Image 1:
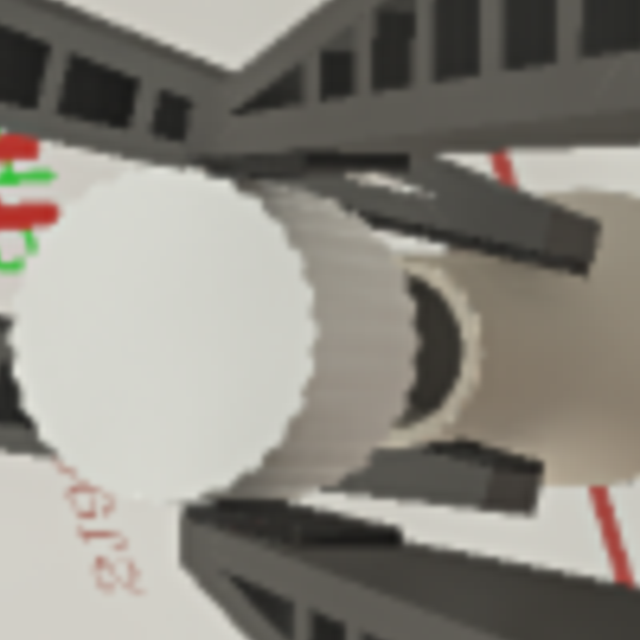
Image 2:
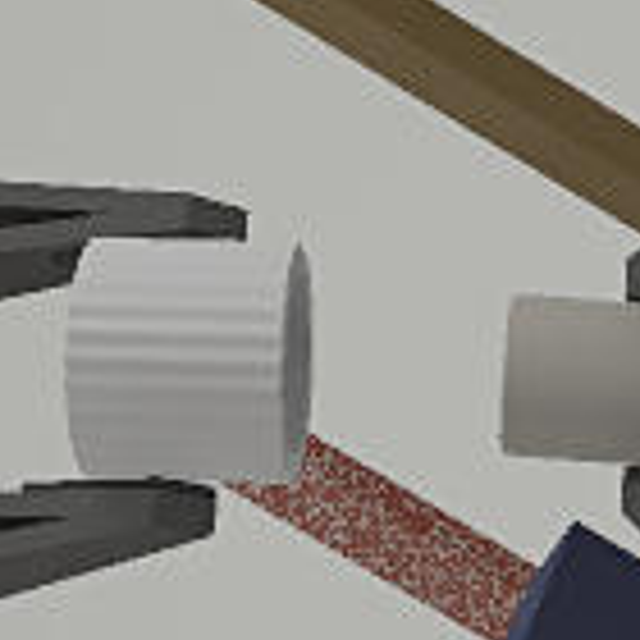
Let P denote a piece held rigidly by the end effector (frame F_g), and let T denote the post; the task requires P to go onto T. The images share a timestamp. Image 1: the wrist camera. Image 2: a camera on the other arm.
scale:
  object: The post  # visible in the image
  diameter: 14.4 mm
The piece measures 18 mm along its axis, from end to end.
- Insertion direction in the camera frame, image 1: [0.45, 0.01, 0.89]
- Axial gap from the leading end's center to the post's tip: 18.5 mm
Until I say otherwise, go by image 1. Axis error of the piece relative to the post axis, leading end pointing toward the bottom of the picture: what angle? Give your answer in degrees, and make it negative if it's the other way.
2.9
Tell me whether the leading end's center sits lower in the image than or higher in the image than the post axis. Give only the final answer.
Higher
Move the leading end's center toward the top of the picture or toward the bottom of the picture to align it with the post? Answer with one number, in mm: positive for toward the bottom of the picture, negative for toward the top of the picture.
0.8
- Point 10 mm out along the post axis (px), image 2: (395, 365)
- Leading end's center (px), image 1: (271, 343)
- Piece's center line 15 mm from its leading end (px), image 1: (180, 336)
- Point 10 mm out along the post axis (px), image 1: (336, 352)
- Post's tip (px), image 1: (387, 349)
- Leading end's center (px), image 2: (297, 363)
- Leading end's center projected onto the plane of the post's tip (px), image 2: (505, 379)
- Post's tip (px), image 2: (506, 374)
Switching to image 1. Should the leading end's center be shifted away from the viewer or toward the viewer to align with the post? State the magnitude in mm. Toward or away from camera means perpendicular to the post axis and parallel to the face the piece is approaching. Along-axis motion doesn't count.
Toward, 1.4 mm
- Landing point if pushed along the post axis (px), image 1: (369, 339)
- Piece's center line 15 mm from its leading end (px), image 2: (129, 359)
